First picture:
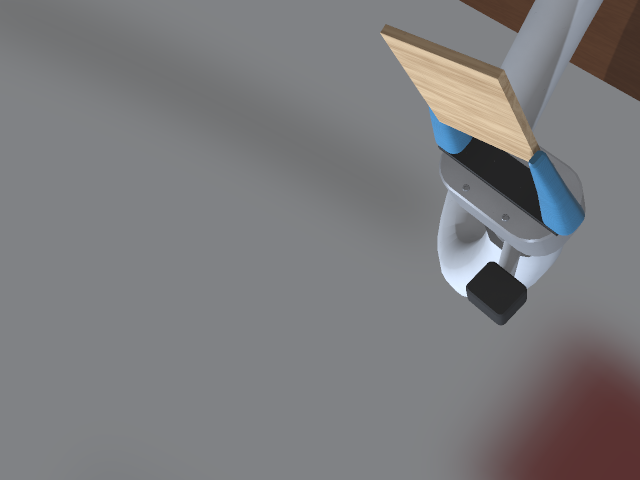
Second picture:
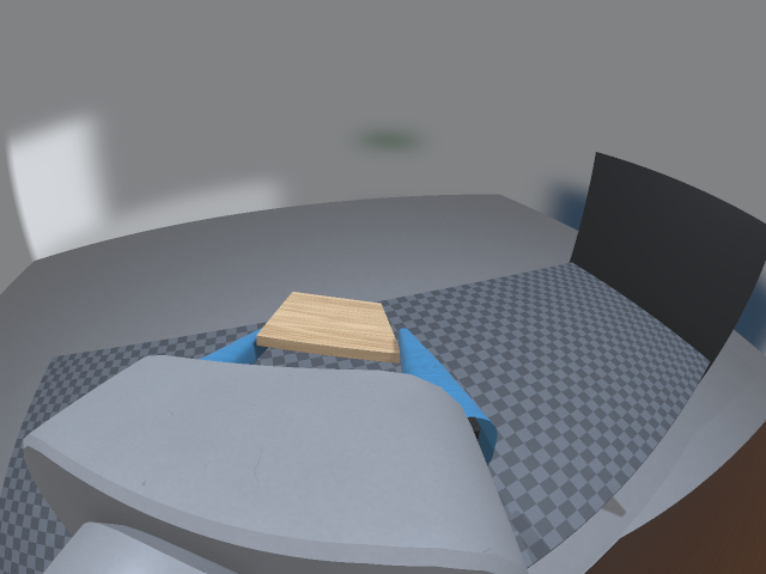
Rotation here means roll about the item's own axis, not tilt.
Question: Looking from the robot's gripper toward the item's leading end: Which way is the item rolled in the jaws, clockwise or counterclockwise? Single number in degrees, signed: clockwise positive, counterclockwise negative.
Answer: 9

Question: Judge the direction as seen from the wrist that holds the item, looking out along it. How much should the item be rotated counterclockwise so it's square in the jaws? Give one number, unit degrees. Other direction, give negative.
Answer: 9

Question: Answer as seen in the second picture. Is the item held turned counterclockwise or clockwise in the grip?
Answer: Clockwise
